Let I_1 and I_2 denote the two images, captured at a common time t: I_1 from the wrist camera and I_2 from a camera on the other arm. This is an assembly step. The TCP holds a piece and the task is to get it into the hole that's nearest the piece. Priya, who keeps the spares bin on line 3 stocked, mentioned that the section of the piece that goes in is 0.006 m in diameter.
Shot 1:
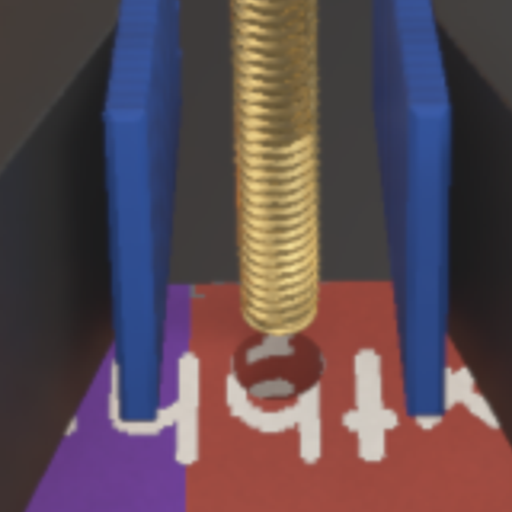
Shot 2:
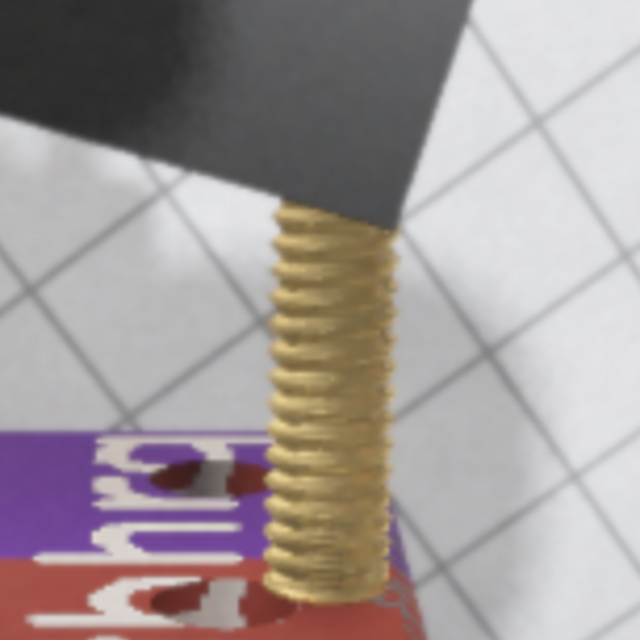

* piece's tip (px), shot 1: (279, 309)
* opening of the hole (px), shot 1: (277, 364)
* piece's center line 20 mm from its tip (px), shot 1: (276, 115)
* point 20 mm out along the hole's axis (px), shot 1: (274, 170)
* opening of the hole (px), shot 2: (224, 603)
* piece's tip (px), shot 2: (325, 587)
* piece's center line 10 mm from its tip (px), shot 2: (331, 379)
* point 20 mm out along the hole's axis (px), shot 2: (230, 174)
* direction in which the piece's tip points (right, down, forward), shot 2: [0.00, 0.91, 0.42]
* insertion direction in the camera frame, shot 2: [0.00, 0.91, 0.42]
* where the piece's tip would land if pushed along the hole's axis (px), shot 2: (325, 604)
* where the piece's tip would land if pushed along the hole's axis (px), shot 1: (279, 316)
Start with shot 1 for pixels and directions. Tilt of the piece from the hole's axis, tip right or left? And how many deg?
0°
